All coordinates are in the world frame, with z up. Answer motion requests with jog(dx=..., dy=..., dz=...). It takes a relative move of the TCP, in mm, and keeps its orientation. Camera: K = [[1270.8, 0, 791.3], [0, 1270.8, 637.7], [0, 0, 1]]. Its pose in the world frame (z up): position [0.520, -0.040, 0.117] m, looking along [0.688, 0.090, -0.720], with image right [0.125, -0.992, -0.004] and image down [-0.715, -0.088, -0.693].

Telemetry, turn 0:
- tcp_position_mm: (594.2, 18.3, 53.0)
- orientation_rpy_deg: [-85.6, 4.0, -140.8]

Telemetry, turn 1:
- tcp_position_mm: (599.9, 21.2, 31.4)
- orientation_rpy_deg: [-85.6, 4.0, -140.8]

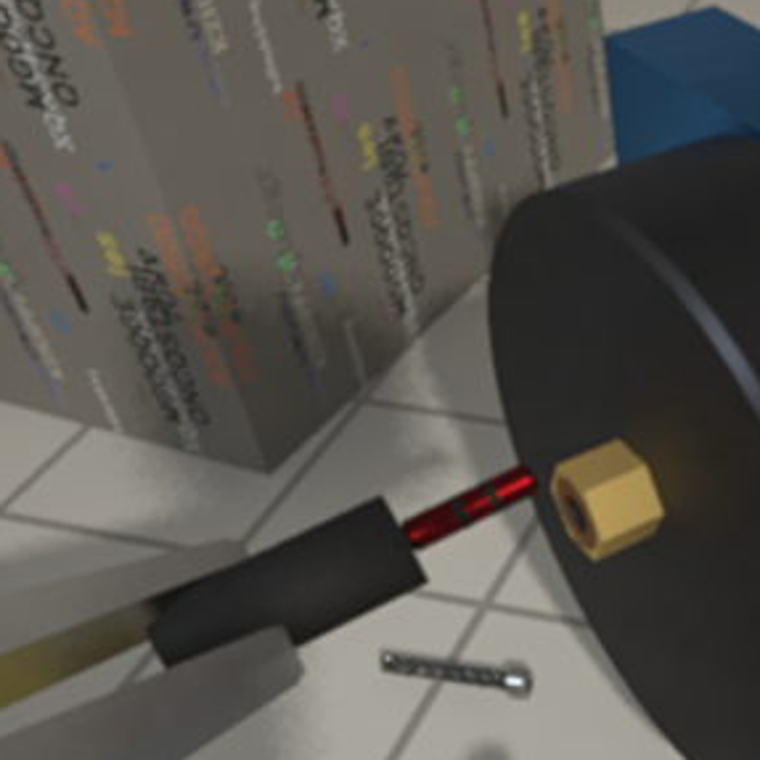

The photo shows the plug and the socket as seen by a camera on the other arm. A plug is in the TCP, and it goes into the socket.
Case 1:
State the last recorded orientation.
[-85.6, 4.0, -140.8]
